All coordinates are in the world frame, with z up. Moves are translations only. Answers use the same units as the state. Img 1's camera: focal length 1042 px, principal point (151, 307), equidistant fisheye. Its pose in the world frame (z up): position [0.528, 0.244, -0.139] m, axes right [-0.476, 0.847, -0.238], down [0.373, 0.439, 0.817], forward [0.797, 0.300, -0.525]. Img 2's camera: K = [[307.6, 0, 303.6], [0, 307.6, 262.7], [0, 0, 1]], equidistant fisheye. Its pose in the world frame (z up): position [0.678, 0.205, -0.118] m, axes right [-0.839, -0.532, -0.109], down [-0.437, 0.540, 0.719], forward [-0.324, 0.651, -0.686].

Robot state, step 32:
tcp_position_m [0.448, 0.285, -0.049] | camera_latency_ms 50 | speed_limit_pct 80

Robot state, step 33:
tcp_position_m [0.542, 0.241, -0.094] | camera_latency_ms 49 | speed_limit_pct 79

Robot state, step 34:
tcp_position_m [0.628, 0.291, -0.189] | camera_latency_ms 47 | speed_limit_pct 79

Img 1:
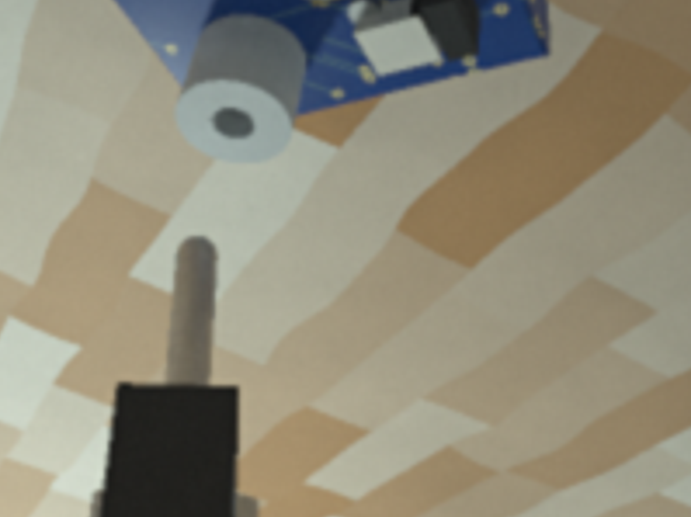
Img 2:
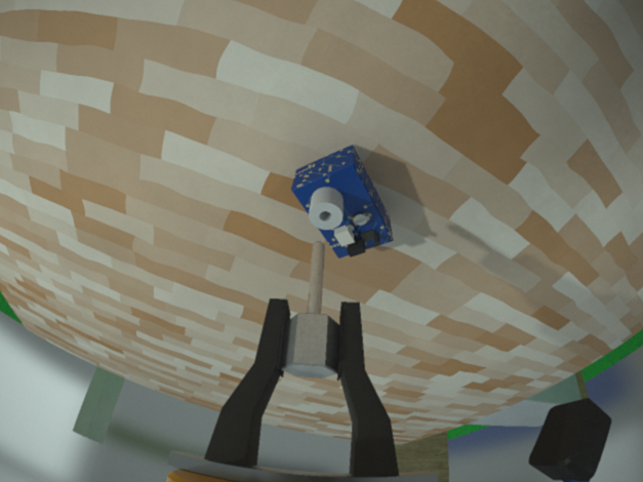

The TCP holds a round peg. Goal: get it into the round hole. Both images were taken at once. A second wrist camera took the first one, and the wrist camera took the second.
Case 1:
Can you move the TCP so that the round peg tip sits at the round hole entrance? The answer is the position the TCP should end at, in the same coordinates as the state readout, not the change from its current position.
[0.626, 0.291, -0.209]
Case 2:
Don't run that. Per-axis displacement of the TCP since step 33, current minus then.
[0.086, 0.050, -0.095]
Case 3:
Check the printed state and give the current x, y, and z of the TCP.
[0.628, 0.291, -0.189]
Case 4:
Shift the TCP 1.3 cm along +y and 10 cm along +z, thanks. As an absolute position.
[0.628, 0.304, -0.089]
